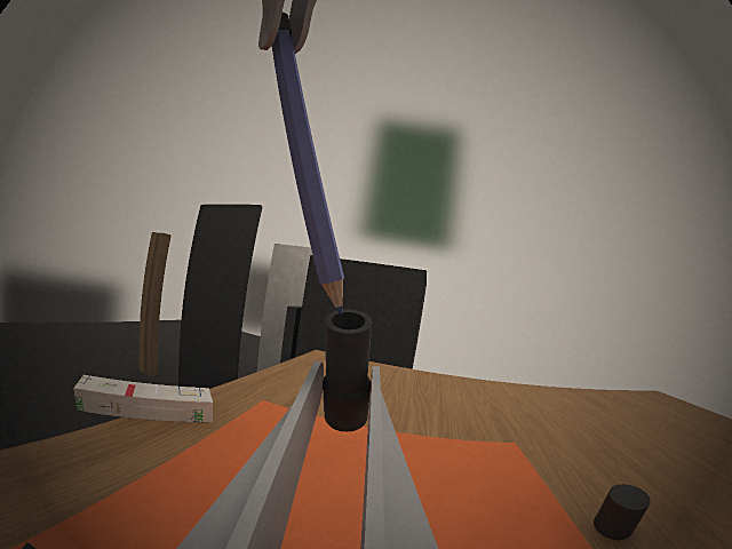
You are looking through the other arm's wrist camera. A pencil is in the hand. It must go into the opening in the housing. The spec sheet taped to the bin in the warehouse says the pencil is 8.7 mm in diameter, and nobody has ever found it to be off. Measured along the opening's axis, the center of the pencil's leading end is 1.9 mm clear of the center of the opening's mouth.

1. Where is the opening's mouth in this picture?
(348, 320)
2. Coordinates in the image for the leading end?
(340, 314)
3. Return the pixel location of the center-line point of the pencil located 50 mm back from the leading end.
(306, 168)
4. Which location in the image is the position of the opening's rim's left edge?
(331, 319)
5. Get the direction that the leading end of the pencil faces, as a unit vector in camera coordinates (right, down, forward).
[0.23, 0.96, 0.15]
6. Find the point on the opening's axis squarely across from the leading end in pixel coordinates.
(348, 315)
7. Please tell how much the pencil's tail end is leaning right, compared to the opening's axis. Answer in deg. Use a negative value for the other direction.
-16
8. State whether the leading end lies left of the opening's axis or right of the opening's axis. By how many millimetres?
left, 3 mm
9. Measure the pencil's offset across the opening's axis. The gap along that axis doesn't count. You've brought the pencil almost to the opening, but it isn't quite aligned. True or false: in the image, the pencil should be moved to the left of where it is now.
False
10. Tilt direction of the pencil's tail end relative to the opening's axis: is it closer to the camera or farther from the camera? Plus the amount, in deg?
farther, 16 deg
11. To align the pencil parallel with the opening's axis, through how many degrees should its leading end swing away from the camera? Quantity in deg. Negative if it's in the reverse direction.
16
